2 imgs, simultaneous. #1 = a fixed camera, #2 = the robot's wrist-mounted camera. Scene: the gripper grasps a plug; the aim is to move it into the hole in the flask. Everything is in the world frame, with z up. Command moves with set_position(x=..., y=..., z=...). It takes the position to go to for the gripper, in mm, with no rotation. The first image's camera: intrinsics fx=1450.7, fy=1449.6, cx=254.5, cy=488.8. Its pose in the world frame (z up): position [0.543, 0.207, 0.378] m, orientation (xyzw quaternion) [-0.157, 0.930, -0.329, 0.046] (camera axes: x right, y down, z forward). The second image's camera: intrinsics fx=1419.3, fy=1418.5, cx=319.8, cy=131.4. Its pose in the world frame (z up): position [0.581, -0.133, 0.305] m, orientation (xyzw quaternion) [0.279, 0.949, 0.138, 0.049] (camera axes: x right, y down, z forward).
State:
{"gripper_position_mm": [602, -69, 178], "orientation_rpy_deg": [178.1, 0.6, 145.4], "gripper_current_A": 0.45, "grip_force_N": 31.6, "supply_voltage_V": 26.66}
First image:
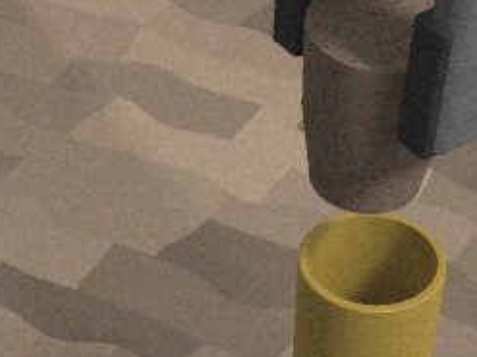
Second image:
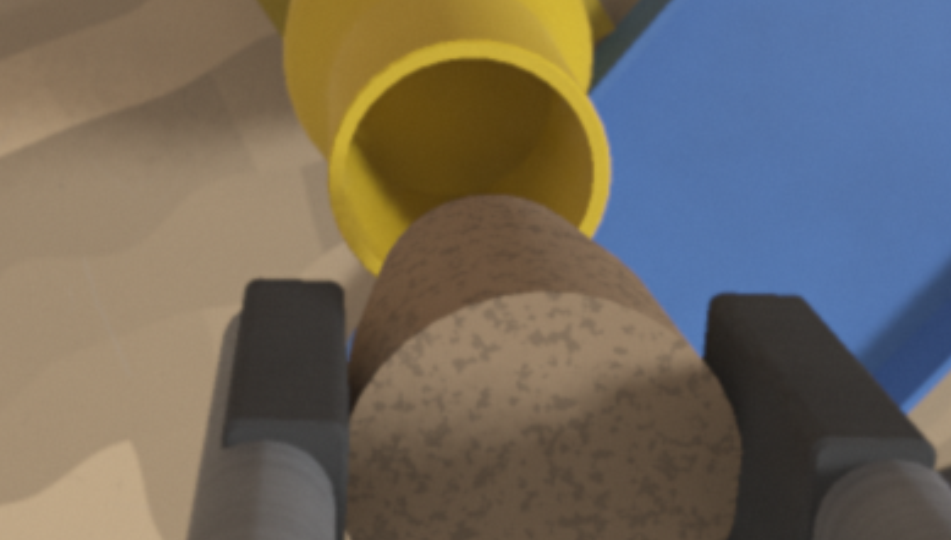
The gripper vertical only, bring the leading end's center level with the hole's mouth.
set_position(x=602, y=-69, z=149)
